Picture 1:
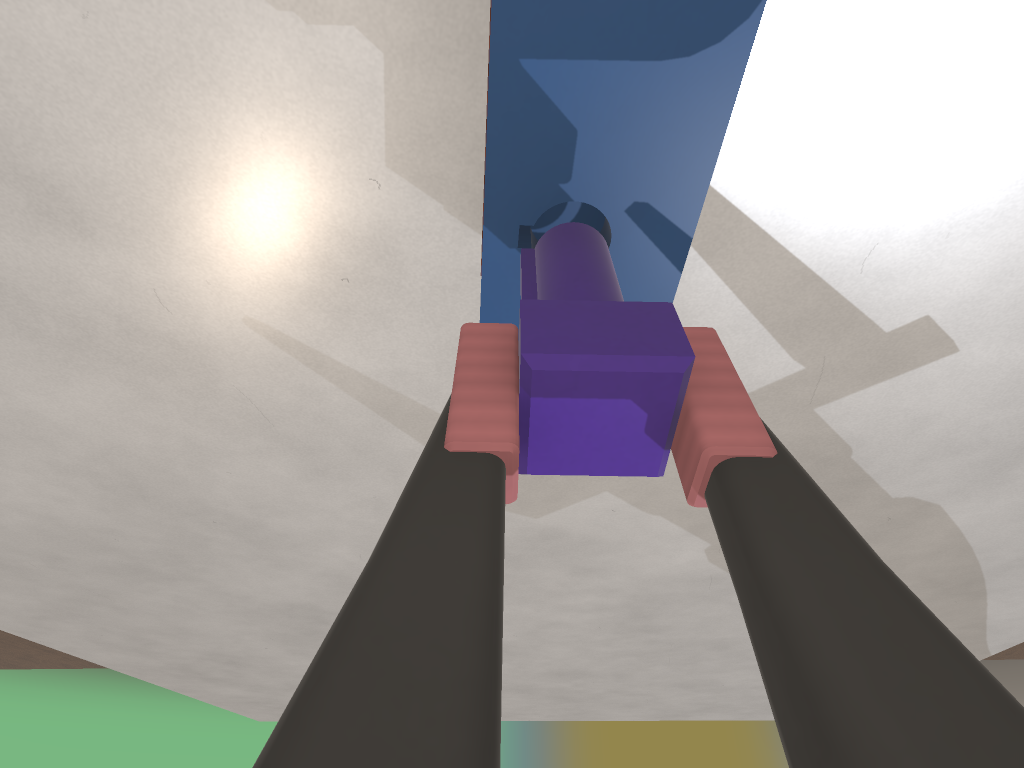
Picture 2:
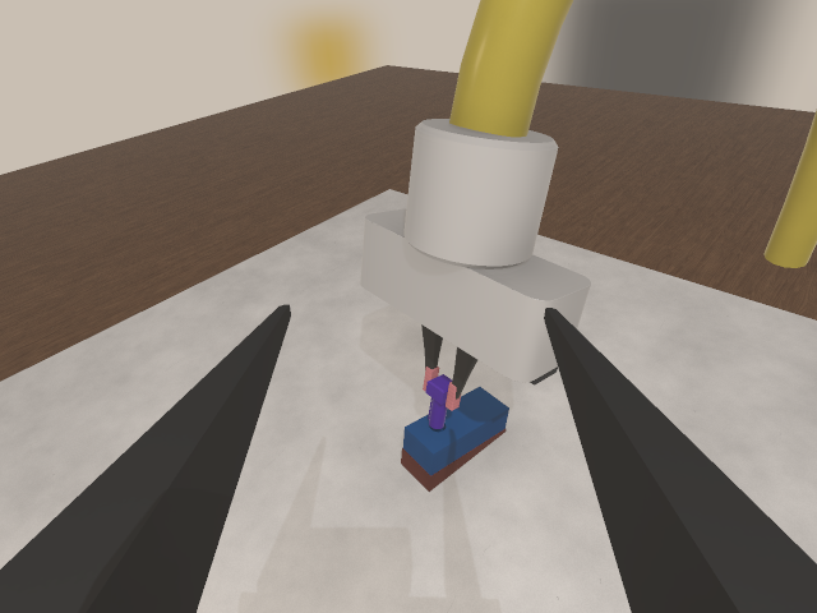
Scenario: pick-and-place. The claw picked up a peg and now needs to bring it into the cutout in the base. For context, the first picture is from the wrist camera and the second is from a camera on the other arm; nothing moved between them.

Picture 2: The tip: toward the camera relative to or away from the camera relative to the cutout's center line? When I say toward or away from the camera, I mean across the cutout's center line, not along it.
Toward
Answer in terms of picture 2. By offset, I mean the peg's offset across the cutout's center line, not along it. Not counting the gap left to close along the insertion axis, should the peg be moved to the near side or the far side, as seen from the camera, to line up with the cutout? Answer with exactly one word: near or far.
far
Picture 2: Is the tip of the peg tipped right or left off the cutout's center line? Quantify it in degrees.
Left, 2.5°
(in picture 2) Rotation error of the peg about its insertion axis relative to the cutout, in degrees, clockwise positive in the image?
-2.8
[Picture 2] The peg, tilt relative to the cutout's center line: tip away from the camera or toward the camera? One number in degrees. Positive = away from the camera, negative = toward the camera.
-3.6
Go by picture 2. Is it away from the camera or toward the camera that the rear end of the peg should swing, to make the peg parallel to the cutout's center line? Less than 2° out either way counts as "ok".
Toward
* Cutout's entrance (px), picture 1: [570, 239]
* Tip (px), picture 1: [570, 258]
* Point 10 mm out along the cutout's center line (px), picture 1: [576, 277]
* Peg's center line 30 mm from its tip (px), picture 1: [593, 394]
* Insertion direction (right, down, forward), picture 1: [0.00, -0.68, 0.74]
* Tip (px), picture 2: [436, 423]
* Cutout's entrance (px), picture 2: [437, 425]
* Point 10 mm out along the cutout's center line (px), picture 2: [438, 415]
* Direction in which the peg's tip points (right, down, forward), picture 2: [-0.11, 0.88, 0.46]
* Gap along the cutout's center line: 2.7 mm
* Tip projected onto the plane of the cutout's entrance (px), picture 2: [436, 426]
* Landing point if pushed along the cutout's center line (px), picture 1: [569, 248]
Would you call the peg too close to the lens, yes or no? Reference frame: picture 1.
No
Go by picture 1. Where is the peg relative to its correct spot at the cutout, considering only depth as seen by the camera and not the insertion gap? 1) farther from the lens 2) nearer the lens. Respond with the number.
1
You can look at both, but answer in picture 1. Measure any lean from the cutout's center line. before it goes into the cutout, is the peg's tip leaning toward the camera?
no
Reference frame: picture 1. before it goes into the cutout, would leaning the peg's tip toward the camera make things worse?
no
